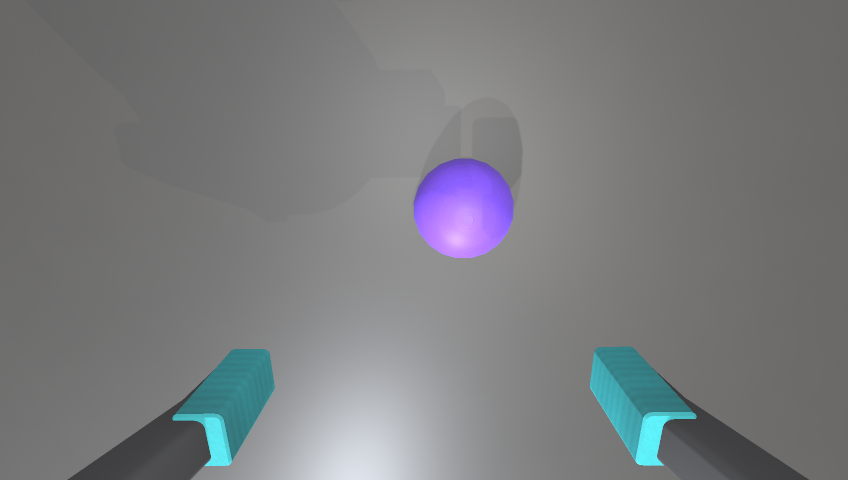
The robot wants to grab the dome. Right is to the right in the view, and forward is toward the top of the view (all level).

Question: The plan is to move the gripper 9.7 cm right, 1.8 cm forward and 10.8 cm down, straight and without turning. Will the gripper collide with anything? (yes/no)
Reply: yes
